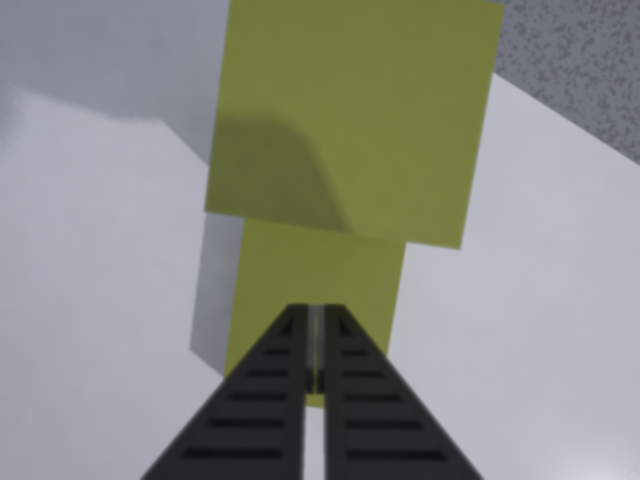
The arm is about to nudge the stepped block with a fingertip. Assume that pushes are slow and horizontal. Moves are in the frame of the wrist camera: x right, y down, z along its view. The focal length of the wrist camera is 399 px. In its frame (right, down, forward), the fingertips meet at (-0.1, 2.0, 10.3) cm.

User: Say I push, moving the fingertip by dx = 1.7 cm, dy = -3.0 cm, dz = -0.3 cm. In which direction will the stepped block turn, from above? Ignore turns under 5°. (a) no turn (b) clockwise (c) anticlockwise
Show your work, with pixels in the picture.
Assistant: The push goes from (316, 317) to (382, 199).
In the picture, it goes mostly up.
The center of mass is at (335, 173). Projected to the push's height, it's at (340, 167).
The push's line passes right of the center of mass.
Pushing up, right of the center of mass, turns it counterclockwise.
Answer: c
